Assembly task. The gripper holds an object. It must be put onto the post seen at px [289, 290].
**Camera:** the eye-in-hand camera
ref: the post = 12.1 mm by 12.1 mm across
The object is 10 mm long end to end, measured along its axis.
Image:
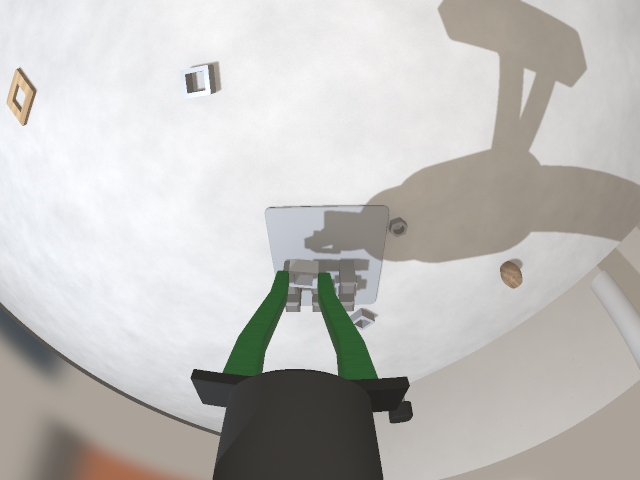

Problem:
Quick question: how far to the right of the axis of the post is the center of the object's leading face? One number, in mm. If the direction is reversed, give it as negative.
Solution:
9
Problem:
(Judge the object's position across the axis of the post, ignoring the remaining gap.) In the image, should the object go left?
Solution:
Yes
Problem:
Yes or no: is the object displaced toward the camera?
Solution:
Yes
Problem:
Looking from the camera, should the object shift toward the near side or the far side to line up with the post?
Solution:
Far side
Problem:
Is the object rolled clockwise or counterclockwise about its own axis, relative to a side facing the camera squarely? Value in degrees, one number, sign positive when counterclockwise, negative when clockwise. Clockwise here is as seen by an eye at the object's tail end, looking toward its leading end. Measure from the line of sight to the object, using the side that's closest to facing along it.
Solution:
2
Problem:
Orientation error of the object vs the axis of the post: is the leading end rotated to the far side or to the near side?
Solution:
Near side
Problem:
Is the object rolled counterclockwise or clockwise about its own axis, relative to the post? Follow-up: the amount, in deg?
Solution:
Clockwise, 5°
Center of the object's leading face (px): (304, 268)
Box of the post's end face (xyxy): [283, 286, 295, 294]
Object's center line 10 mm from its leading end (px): (303, 280)
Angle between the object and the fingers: 22°
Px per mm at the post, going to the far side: 0.9
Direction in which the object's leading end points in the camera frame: [0.05, -0.75, 0.66]
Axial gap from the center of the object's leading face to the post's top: 2 mm
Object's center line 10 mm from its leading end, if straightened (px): (303, 278)
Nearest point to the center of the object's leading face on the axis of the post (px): (289, 292)
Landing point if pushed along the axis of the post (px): (304, 265)
